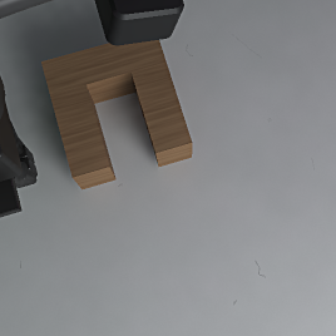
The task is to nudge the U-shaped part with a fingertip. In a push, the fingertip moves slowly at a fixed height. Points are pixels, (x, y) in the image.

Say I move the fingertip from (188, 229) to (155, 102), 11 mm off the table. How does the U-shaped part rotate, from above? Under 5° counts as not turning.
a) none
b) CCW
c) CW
b
